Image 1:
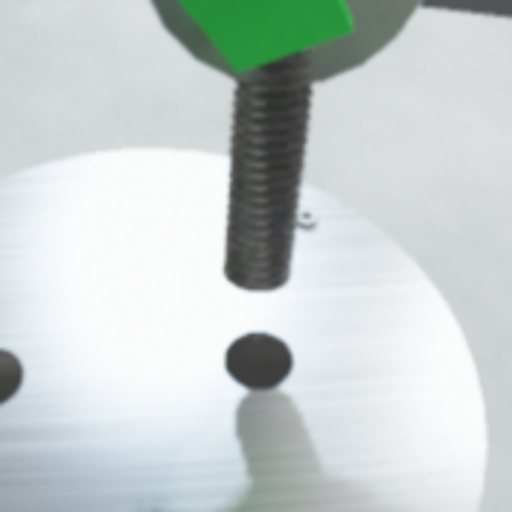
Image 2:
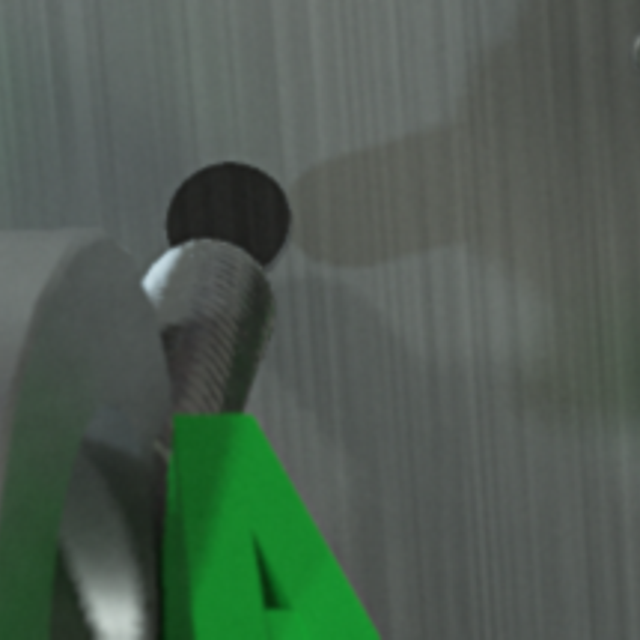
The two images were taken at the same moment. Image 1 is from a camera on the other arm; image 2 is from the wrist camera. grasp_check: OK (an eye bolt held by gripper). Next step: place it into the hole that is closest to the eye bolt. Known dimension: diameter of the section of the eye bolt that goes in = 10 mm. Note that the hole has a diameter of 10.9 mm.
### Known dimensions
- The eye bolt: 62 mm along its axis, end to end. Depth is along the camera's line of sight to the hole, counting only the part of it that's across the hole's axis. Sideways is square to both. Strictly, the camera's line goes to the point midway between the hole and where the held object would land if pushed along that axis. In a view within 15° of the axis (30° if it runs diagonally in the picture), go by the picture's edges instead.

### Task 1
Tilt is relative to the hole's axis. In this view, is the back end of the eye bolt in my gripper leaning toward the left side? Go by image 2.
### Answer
Yes
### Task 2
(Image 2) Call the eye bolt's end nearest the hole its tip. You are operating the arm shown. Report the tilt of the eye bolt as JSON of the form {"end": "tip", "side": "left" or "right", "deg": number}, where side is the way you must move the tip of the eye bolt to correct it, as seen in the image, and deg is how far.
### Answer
{"end": "tip", "side": "left", "deg": 14}
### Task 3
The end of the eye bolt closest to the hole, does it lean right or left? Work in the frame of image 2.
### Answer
It leans right.
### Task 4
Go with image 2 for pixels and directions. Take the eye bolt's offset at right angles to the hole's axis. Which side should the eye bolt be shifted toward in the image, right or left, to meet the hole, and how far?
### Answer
Right, 3.5 mm
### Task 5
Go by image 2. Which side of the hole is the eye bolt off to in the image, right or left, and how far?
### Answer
Left, 3.5 mm
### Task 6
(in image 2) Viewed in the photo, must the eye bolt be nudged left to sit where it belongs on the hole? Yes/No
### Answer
No
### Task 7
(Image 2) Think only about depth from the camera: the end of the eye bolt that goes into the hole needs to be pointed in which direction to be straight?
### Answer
Toward the camera
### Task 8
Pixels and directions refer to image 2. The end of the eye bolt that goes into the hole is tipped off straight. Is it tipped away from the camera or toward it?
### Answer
away
